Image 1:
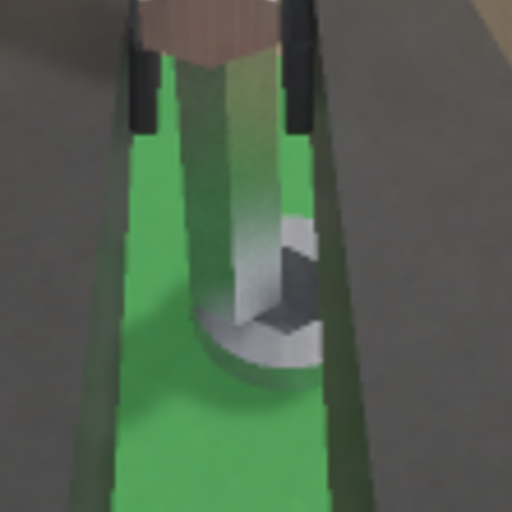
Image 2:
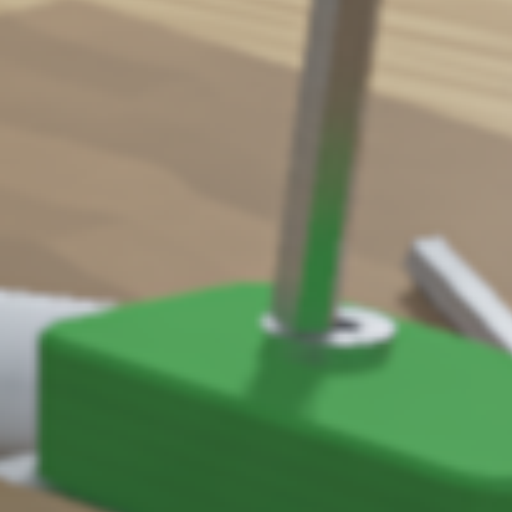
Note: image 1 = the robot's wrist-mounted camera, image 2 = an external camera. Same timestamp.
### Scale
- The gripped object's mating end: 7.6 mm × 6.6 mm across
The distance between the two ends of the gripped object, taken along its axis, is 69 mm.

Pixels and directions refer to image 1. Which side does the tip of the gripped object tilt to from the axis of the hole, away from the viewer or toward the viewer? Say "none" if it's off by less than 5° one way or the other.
away
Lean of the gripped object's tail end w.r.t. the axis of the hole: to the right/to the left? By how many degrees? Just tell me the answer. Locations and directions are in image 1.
1° left
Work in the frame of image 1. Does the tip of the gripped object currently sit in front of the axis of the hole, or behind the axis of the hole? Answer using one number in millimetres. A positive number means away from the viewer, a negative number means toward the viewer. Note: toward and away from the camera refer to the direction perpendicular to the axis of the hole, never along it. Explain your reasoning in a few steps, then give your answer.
Image 1: tip at (236, 281), hole at (286, 290)
Image 2: tip at (302, 323), hole at (328, 324)
Let g be the gap along the axis, d the offset away from image 1's camera, and s the offset to the right in image 1
s ≈ -3.6 mm
In image 1 it looks 0.5 mm out along the axis: 0.62 g + 0.79 d + 0.01 s = 0.5
In image 2 it looks 0.0 mm out along the axis: 0.96 g + 0.19 d + 0.18 s = 0.0
Solving: g = 0.6 mm, d = 0.2 mm
So: 0.2
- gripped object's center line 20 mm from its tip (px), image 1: (229, 131)
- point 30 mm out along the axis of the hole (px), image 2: (339, 41)
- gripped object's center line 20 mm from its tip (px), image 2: (327, 144)
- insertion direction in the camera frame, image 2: [-0.06, 0.93, 0.37]
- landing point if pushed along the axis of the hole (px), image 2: (302, 329)
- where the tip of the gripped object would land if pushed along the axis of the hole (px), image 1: (236, 287)
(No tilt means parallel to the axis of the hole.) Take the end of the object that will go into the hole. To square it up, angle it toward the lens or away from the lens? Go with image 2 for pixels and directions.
Toward the lens
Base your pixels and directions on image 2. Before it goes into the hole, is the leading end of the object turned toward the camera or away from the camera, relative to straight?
away
